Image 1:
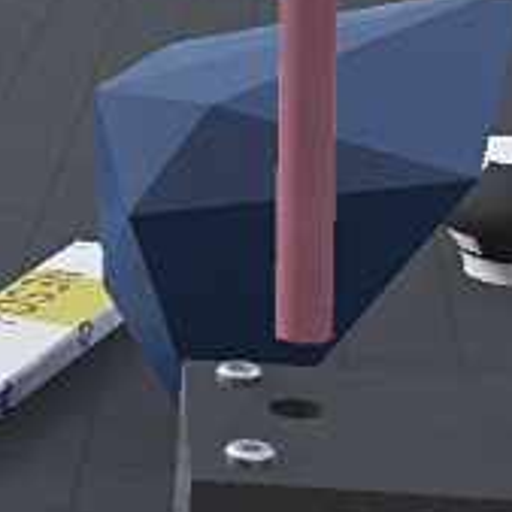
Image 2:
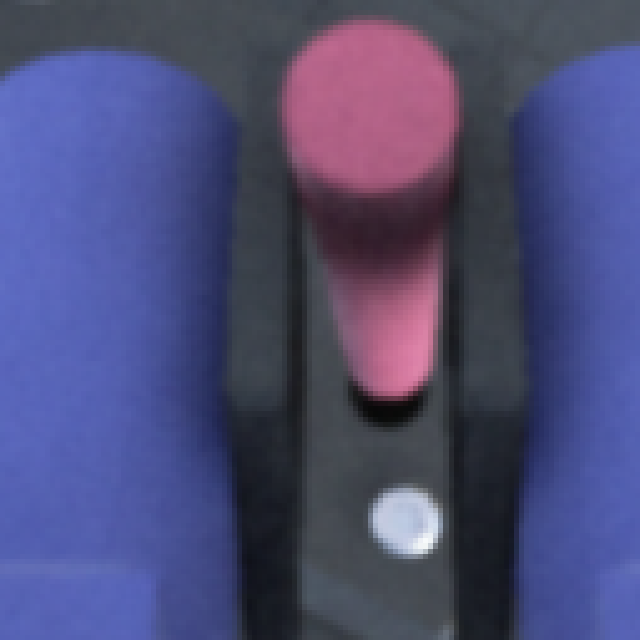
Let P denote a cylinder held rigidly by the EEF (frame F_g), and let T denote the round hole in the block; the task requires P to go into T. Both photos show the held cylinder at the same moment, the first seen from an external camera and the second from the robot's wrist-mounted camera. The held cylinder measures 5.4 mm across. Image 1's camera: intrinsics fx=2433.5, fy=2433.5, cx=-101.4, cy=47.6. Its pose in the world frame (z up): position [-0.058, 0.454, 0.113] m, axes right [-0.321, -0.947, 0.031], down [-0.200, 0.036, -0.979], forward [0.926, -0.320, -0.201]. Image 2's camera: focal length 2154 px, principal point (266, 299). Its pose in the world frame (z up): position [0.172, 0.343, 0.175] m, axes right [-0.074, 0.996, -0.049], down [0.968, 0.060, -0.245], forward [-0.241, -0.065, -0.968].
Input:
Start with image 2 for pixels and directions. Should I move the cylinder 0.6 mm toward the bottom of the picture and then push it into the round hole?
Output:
Not yet. Swing the cylinder's tail end 7 deg toward the top of the picture, pivoting on its tip. Then make that move, and guide it straight in.
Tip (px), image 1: (303, 338)
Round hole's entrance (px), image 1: (295, 408)
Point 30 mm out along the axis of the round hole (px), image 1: (315, 109)
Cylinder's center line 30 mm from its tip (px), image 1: (308, 29)
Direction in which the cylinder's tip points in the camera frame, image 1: [0.00, 1.00, 0.09]
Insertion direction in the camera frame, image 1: [-0.03, 0.98, 0.20]
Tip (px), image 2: (389, 355)
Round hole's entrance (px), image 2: (388, 387)
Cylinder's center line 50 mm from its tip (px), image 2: (378, 226)
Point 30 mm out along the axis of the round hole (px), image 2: (391, 272)
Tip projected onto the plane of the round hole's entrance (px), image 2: (388, 379)
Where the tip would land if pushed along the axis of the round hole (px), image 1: (298, 410)
